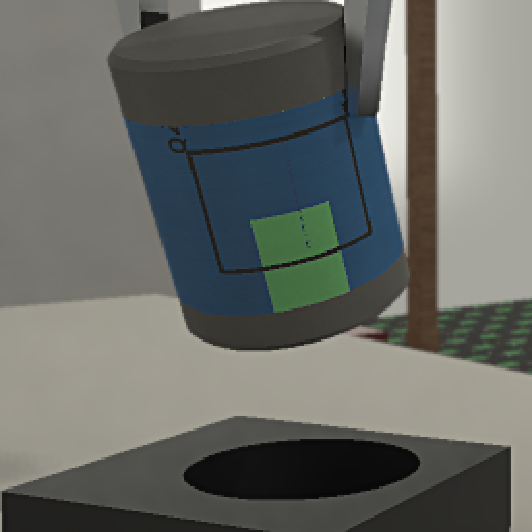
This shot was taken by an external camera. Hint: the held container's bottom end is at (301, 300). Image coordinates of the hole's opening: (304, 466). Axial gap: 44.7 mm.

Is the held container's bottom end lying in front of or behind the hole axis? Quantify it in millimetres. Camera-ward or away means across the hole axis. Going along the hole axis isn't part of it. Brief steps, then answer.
Bottom at (301, 300), hole at (304, 466)
Gap along the axis ≈ 44.7 mm
Pushed straight in, it lands at (303, 465)
Its miss has a component of 1.5 px away from the viewer
Scale that way ≈ 0.98 px/mm
Offset = 1.5 / 0.98 = 1.5 mm
So: Behind, 1.5 mm
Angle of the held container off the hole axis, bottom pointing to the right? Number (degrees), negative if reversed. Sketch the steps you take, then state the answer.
Bottom at (301, 300)
50 mm back along its center line: (255, 121)
If it were straight, that would be at (298, 110)
The difference has a component of 41.9 px to the left
At about 4.11 px/mm, that's 41.9 / 4.11 = 10.2 mm
Its upper end leans asin(10.2 / 50) = 12° that way, so its bottom points to the right
So: +12
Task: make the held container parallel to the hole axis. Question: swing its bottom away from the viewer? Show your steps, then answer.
If it were straight, the held container would be seen about 82° from end-on
It's seen about 66° from end-on
Its upper end leans 82 - 66 = 16° toward the viewer, so its bottom points away from the viewer
So: No
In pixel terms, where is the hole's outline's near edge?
(305, 499)
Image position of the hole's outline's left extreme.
(183, 473)
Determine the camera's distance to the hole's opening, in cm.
35.5 cm
